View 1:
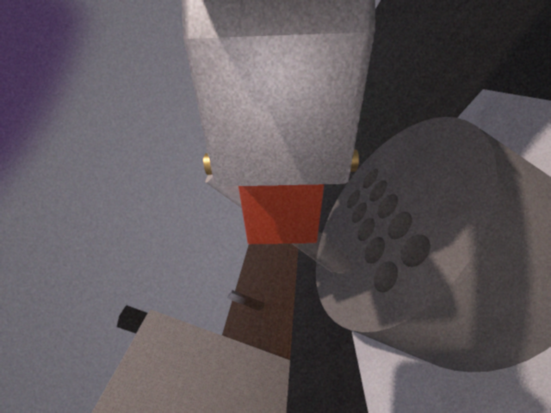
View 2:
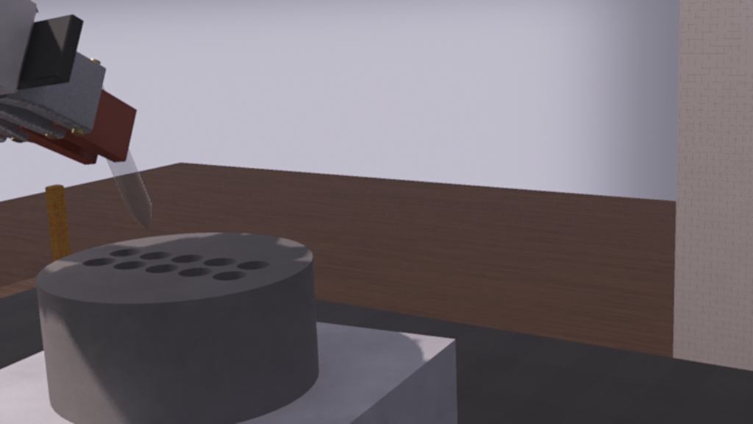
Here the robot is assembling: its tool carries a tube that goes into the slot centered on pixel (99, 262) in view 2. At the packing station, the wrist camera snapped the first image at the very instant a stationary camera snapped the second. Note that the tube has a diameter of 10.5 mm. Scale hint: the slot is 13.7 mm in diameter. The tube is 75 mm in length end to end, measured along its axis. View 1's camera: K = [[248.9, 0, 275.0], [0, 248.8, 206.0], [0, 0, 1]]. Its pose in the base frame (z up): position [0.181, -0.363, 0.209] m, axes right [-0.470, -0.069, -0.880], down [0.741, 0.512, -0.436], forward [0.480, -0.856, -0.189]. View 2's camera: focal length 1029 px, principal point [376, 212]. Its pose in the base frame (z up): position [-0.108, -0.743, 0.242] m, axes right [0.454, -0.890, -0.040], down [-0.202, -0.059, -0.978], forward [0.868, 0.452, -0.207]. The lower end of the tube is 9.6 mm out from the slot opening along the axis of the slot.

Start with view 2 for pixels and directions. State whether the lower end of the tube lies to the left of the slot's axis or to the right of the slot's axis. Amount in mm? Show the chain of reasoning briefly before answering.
Tip at [148, 227], slot at [99, 262]
Gap along the axis ≈ 9.6 mm
Pushed straight in, it lands at [149, 248]
Its miss has a component of 51.7 px to the right
Scale that way ≈ 2.36 px/mm
Offset = 51.7 / 2.36 = 21.9 mm
So: Right, 21.9 mm
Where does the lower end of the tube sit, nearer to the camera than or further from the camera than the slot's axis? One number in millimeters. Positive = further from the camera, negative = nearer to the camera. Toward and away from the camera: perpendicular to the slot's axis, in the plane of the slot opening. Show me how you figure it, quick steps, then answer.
View 2: tip at [148, 227], slot at [99, 262]
View 1: tip at [350, 271], slot at [414, 250]
Let g be the gap along the axis, d the offset away from view 2's camera, and s the offset to the right in view 2
s ≈ 21.9 mm
In view 2 it looks 12.9 mm out along the axis: 0.97 g + 0.23 d - 0.01 s = 12.9
In view 1 it looks 21.8 mm across the axis (down is positive): 0.95 d + 0.31 s = 21.8
Solving: g = 9.8 mm, d = 15.8 mm
So: 15.8
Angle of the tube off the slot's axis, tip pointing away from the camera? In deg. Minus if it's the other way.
7
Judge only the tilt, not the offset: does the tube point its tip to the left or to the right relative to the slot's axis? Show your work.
Tip at [148, 227]
30 mm back along its center line: [122, 166]
If it were straight, that would be at [142, 160]
The difference has a component of 19.8 px to the left
At about 2.36 px/mm, that's 19.8 / 2.36 = 8.4 mm
Its back end leans asin(8.4 / 30) = 16° that way, so its tip points to the right
So: Right
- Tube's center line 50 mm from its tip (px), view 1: [269, 210]
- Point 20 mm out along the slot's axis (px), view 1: [373, 228]
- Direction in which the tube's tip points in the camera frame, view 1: [0.72, 0.55, 0.42]
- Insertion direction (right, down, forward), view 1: [0.88, 0.44, 0.19]
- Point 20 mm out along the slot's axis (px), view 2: [94, 216]
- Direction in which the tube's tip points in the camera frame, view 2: [0.28, 0.88, 0.38]
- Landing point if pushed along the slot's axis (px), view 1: [367, 279]
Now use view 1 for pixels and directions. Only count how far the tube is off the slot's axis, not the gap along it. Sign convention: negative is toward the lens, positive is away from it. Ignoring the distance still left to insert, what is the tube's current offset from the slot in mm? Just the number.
18.3
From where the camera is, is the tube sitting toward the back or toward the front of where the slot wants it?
back
